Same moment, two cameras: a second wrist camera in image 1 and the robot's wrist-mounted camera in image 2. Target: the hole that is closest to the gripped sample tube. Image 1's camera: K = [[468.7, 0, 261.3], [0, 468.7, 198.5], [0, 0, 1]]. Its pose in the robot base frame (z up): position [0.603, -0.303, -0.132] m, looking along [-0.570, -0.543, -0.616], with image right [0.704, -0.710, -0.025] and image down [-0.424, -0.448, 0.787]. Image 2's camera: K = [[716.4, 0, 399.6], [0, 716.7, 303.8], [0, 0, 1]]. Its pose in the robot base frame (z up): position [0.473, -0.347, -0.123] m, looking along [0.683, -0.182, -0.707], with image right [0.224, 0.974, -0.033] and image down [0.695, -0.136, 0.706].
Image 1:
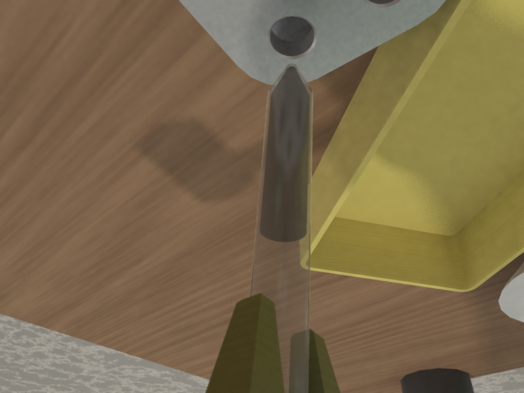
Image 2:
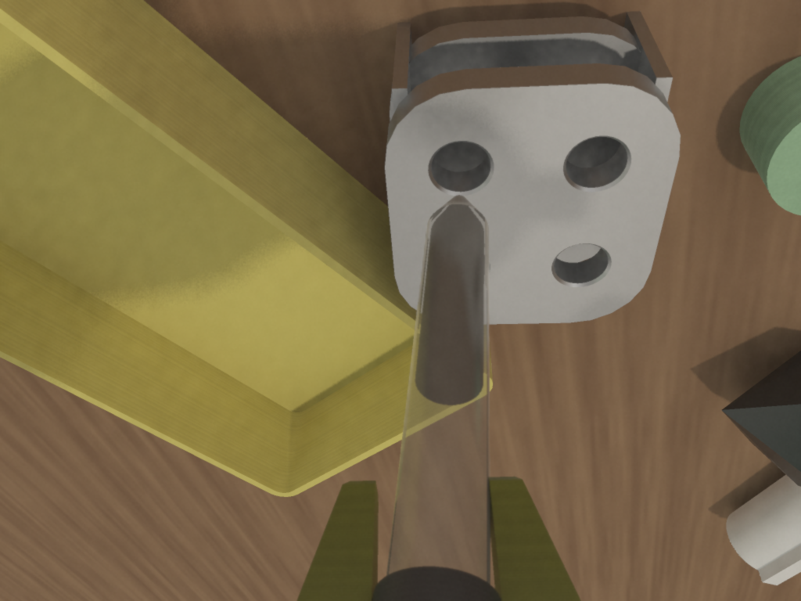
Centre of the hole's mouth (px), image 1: (292, 38)
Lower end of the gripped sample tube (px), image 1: (291, 67)
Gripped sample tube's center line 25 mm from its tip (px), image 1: (287, 144)
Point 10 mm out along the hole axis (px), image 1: (292, 61)
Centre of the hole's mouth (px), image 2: (460, 169)
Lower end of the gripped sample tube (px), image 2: (459, 201)
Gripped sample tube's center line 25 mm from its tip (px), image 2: (454, 282)
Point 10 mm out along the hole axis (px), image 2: (462, 199)
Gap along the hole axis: 11.5 mm
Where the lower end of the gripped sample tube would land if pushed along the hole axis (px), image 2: (457, 166)
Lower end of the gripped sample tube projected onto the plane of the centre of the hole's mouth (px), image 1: (291, 41)
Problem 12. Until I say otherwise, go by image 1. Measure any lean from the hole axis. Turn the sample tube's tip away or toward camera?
away
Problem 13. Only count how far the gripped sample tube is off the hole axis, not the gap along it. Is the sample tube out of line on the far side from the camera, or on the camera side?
On the far side from the camera, 0.9 mm.
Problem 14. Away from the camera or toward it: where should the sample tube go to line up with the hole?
Toward it
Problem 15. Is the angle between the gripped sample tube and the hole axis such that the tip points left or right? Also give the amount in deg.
3° right
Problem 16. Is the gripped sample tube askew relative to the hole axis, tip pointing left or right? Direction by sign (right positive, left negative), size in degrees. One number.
3
